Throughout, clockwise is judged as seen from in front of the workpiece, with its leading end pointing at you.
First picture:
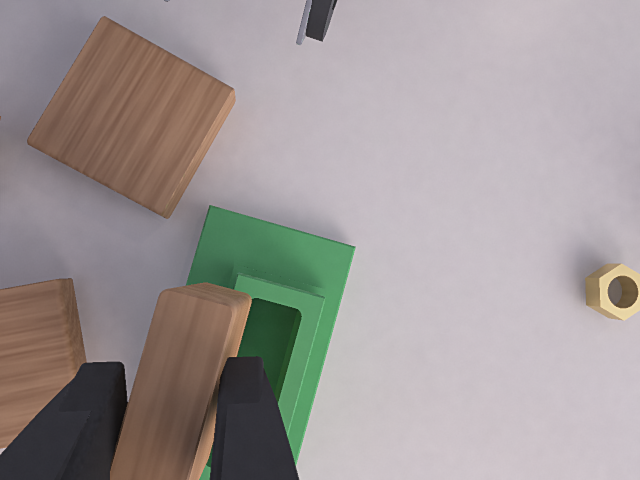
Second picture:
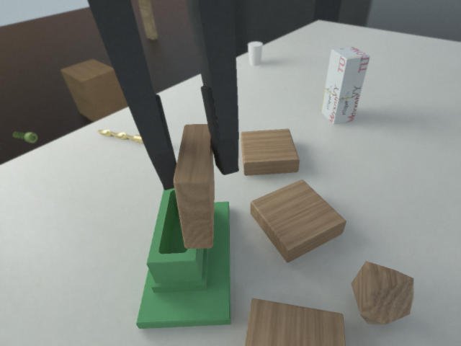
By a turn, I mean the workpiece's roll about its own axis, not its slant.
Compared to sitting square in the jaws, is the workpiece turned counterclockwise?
Yes
